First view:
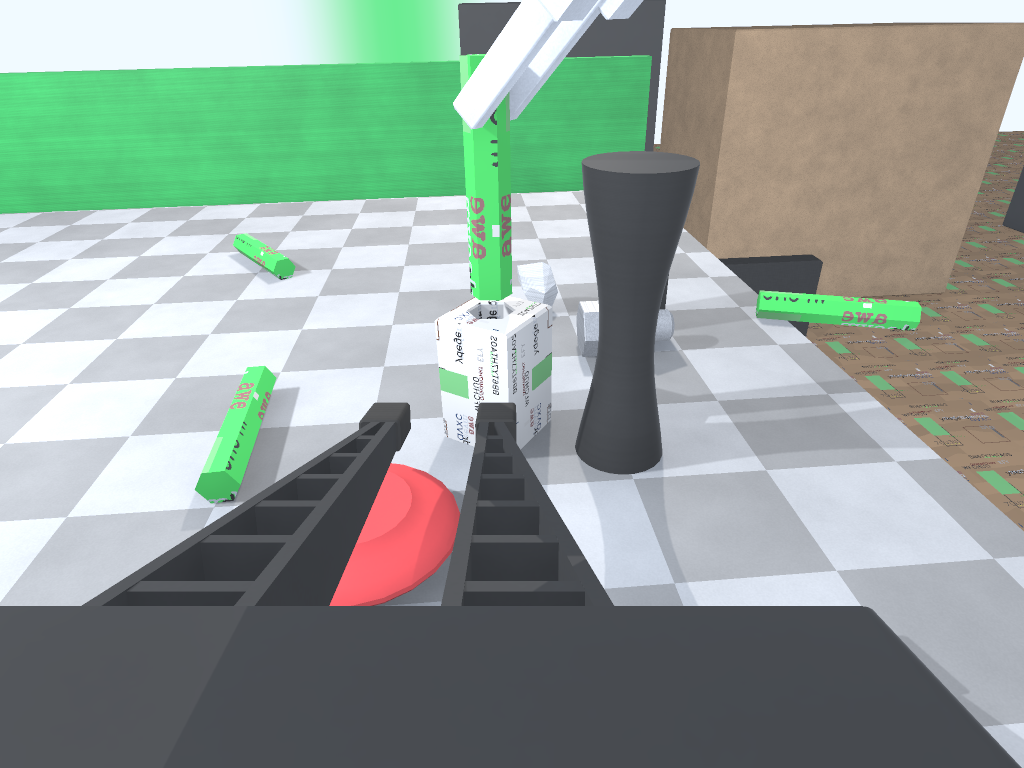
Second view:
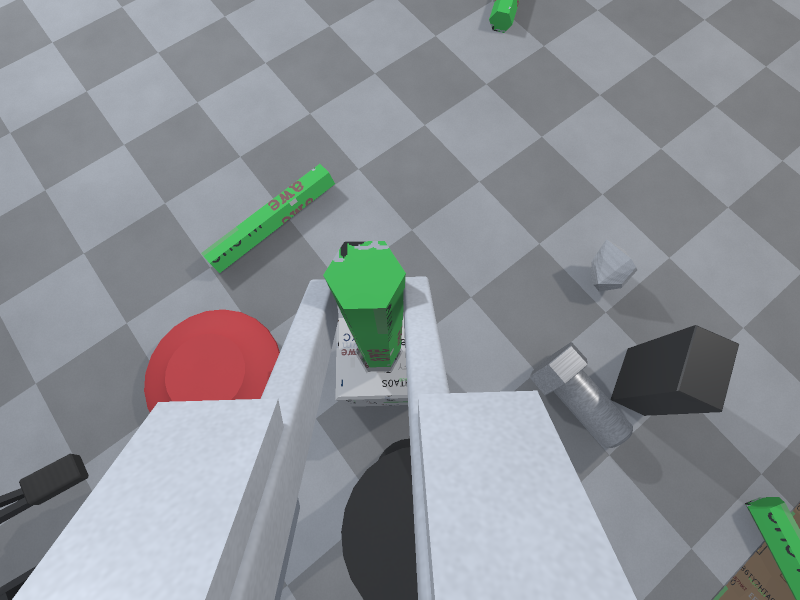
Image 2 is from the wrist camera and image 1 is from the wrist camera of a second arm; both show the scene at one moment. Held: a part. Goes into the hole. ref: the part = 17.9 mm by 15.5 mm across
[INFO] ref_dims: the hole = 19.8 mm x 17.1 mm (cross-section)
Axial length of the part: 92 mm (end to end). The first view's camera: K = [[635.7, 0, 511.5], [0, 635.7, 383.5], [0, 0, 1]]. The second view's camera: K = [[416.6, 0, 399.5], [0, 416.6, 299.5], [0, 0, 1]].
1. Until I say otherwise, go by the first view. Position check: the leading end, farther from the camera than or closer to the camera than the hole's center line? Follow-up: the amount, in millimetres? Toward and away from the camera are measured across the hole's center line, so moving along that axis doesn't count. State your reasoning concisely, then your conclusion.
Leading end at [491, 293], hole at [491, 310]
Gap along the axis ≈ 7.3 mm
Pushed straight in, it lands at [492, 309]
Its miss has a component of 0.6 px farther from the camera
Scale that way ≈ 0.9 px/mm
Offset = 0.6 / 0.9 = 0.7 mm
So: 0.7 mm farther
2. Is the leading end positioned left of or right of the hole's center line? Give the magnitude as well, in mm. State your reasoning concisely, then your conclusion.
Leading end at [491, 293], hole at [491, 310]
Gap along the axis ≈ 7.3 mm
Pushed straight in, it lands at [492, 309]
Its miss has a component of 1.1 px right
Scale that way ≈ 2.29 px/mm
Offset = 1.1 / 2.29 = 0.5 mm
So: 0.5 mm right
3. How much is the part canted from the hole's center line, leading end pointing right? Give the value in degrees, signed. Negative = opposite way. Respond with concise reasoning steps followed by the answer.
Leading end at [491, 293]
50 mm back along its center line: [487, 174]
If it were straight, that would be at [486, 174]
The difference has a component of 1.0 px right
At about 2.54 px/mm, that's 1.0 / 2.54 = 0.4 mm
Its top leans asin(0.4 / 50) = 0° that way
So: 0
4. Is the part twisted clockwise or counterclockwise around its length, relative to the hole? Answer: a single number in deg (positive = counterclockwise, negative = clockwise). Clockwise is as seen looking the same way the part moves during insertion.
0
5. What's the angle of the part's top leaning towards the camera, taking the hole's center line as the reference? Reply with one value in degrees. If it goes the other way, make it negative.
0
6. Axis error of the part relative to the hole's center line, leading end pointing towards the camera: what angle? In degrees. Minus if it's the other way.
0
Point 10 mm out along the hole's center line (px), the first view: [490, 288]
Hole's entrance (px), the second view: [378, 351]
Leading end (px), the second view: [379, 348]
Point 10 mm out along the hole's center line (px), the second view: [377, 347]
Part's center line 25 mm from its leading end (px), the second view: [377, 336]
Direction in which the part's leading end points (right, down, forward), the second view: [-0.01, 0.29, 0.96]
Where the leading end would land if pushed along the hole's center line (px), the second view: [380, 351]
